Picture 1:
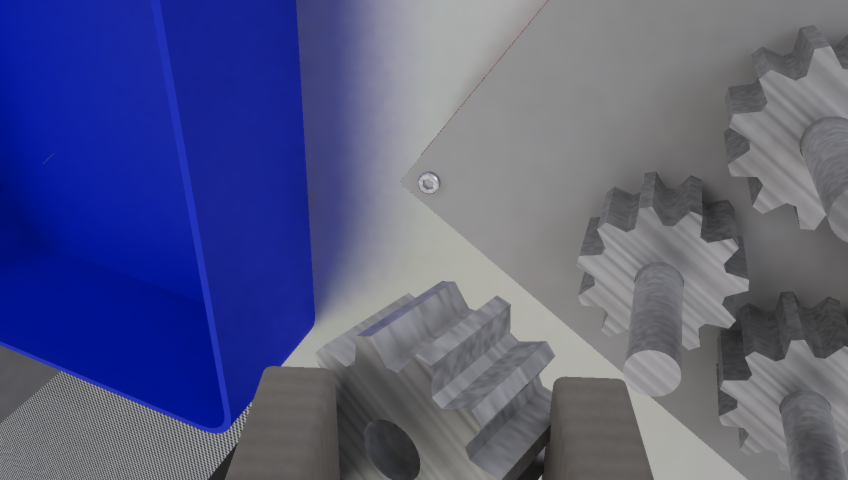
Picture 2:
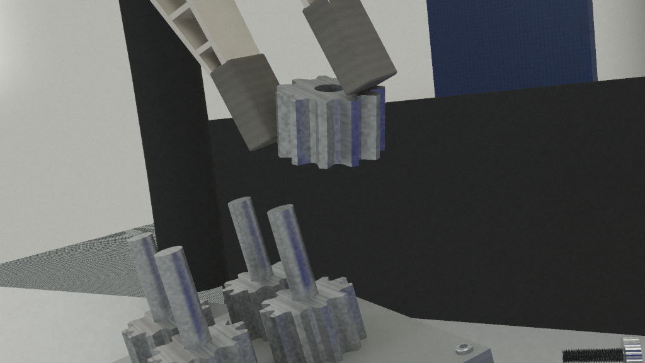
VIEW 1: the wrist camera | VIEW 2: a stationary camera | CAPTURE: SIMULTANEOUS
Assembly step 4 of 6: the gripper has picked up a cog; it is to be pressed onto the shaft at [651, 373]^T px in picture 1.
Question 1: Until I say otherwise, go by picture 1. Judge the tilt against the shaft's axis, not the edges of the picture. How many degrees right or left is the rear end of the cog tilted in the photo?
17° left.
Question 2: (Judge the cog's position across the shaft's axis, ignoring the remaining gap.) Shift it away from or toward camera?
Away
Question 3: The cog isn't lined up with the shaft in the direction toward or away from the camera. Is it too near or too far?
Too near
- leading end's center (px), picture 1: (469, 383)
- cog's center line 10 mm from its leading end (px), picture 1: (431, 416)
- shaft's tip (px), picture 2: (280, 208)
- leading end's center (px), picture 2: (331, 150)
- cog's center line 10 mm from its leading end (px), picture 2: (330, 118)
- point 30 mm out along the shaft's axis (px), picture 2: (254, 121)
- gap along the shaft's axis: 1.66 cm
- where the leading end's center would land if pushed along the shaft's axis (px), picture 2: (345, 201)
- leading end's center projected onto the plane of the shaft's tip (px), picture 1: (494, 325)
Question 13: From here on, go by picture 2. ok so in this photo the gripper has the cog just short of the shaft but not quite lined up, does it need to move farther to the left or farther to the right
farther to the left
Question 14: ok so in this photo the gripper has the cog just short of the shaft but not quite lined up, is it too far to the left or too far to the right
too far to the right
